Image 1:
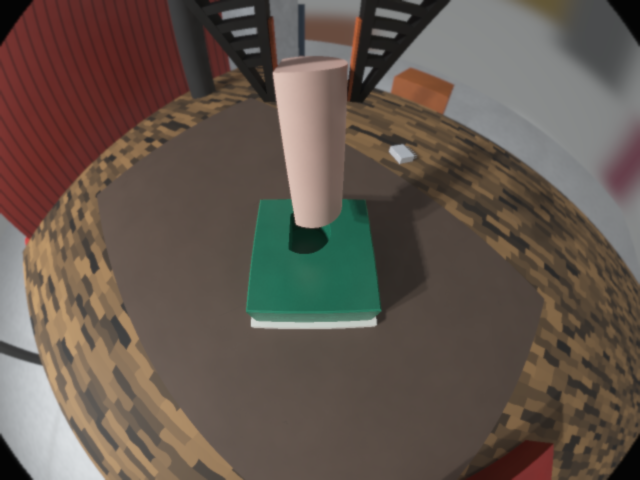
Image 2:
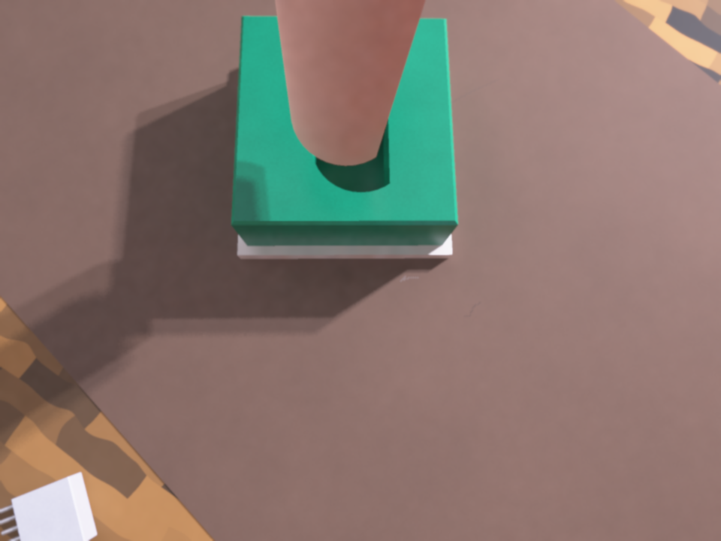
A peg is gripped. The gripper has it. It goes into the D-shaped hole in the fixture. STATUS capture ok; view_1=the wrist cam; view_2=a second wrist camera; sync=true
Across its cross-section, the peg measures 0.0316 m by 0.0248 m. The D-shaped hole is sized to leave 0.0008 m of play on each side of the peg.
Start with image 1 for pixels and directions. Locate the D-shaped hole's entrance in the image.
(304, 230)

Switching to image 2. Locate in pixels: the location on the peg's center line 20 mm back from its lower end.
(349, 77)

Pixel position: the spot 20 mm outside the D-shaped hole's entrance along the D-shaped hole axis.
(362, 115)

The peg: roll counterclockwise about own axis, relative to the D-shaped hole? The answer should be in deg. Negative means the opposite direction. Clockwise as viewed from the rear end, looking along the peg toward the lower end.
0

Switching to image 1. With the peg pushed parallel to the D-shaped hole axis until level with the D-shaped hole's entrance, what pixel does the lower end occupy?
(313, 228)

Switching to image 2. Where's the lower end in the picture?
(345, 113)

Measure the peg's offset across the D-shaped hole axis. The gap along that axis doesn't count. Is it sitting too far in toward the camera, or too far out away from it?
Too far in toward the camera

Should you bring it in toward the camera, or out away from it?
Out away from it

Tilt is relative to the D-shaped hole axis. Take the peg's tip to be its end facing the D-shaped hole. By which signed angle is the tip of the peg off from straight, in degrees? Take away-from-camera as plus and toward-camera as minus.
+5°

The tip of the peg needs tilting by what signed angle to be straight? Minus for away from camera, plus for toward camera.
+5°

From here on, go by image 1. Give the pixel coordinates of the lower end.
(313, 205)

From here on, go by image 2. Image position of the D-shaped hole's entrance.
(360, 146)

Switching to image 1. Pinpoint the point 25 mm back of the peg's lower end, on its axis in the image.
(310, 169)

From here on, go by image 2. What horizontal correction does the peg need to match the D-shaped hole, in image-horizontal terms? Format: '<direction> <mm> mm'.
right 5.2 mm

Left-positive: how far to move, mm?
-5.2 mm

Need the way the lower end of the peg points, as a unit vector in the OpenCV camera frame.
[-0.09, 0.13, 0.99]

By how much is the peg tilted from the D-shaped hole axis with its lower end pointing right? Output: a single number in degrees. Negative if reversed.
-3

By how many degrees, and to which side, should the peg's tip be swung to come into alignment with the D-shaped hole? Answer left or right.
3 degrees, right

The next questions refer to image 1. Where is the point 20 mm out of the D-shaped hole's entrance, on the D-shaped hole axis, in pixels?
(303, 211)

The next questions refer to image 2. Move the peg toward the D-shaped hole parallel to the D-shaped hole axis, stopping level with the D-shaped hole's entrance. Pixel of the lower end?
(345, 150)
